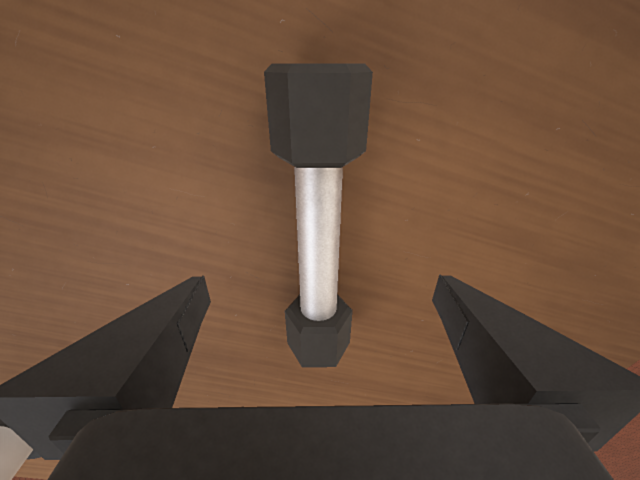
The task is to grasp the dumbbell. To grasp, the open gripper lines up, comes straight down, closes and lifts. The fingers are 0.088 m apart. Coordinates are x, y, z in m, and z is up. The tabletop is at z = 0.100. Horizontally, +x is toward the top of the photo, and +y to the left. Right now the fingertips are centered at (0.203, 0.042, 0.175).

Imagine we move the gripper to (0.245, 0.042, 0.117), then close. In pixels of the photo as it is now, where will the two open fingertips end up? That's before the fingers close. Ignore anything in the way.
(228, 141) and (409, 142)

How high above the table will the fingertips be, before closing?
0.017 m

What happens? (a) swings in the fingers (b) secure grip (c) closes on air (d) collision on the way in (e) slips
a

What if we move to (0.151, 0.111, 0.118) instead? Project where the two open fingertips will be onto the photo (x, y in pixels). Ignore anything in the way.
(145, 292) and (281, 292)

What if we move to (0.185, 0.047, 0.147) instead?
(221, 278) and (396, 278)
